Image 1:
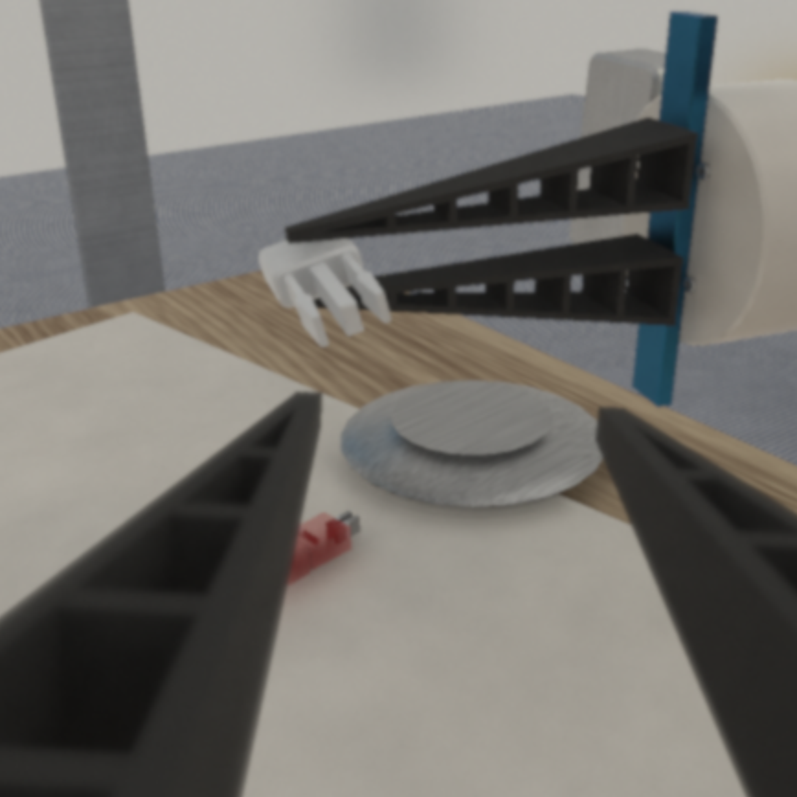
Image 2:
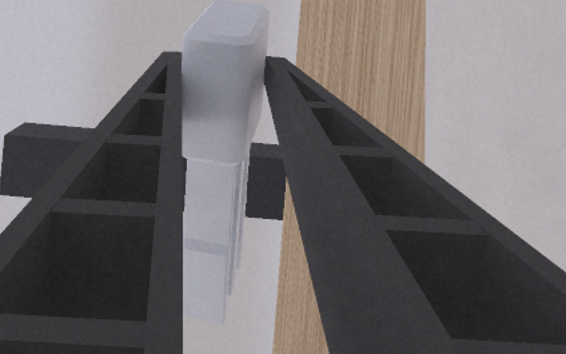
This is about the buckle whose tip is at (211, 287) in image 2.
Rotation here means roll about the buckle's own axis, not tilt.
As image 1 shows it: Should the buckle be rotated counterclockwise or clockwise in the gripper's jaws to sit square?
clockwise
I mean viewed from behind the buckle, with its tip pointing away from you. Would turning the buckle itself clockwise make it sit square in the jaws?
no
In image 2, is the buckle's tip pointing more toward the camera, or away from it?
away
